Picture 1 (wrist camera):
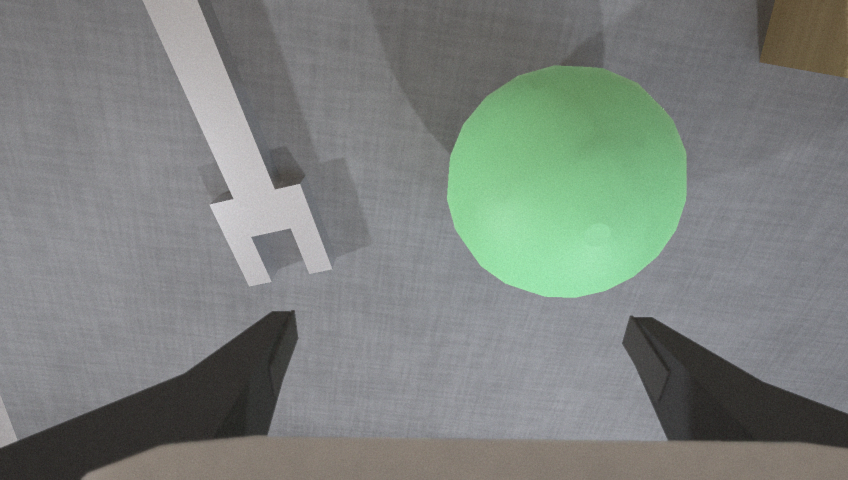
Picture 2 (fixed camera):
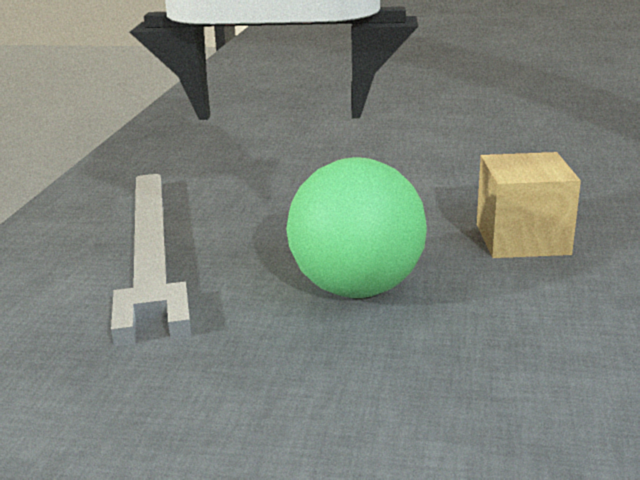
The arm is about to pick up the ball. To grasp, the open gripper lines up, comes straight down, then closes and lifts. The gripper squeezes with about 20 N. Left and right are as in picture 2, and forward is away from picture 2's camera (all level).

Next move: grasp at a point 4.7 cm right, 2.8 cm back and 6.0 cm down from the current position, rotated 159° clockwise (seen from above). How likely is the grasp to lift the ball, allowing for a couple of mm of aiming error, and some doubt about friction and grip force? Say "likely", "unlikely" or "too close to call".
unlikely
